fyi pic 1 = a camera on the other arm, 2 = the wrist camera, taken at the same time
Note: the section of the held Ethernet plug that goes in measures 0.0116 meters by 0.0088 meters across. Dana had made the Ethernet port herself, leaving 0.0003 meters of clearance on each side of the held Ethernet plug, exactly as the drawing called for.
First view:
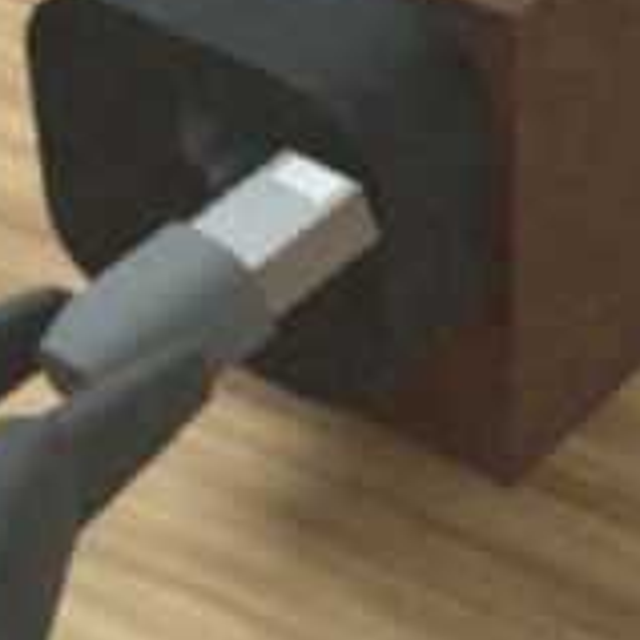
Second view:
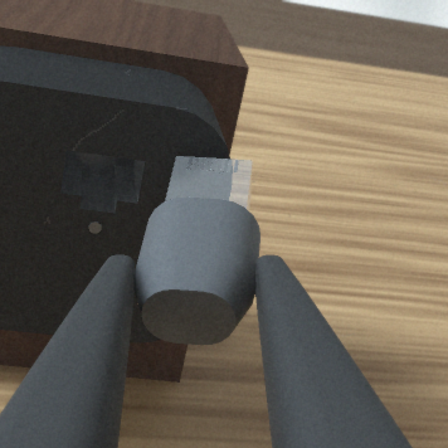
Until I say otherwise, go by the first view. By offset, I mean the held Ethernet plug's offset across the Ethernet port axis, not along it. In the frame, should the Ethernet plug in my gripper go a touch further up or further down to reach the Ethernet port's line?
up

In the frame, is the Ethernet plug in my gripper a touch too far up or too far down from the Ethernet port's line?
down

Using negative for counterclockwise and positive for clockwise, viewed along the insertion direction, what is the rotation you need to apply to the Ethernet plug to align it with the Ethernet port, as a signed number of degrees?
+11°

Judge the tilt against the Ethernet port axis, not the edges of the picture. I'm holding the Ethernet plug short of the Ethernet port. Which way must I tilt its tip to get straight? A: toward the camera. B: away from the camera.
B

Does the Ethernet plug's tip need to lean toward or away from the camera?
It needs to lean away from the camera.

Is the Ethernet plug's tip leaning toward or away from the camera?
It's leaning toward the camera.

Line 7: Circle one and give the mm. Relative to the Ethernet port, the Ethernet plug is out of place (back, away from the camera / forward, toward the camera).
Forward, toward the camera, 13.9 mm

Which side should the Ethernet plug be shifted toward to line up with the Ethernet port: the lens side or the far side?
the far side

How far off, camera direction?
13.9 mm too close to the camera.
